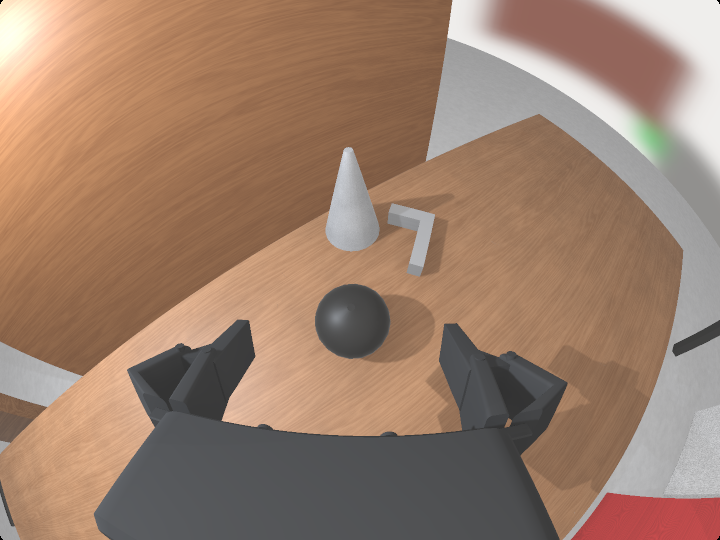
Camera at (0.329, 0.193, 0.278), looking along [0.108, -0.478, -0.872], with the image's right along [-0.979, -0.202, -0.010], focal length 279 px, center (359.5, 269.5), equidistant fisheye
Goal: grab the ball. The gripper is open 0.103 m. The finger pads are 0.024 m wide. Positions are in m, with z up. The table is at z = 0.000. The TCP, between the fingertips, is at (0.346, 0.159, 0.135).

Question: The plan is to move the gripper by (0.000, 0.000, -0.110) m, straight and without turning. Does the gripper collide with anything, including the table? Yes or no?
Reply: No

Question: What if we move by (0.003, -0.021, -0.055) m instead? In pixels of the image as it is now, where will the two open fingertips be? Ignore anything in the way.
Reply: (283, 331) and (421, 333)

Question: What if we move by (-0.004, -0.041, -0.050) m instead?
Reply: (298, 307) and (434, 308)

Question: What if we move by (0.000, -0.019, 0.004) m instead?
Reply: (260, 305) and (446, 307)

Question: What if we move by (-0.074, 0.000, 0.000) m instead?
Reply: (385, 370) and (553, 356)
